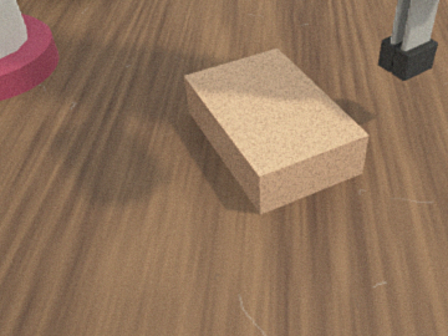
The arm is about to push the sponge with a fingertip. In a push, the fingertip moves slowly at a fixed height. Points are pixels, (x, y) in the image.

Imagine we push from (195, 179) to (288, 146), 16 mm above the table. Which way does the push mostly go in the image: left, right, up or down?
right

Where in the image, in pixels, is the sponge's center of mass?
(269, 122)

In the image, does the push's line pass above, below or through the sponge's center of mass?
Below it

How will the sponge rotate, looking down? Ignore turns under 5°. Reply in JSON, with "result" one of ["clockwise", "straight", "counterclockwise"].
{"result": "counterclockwise"}
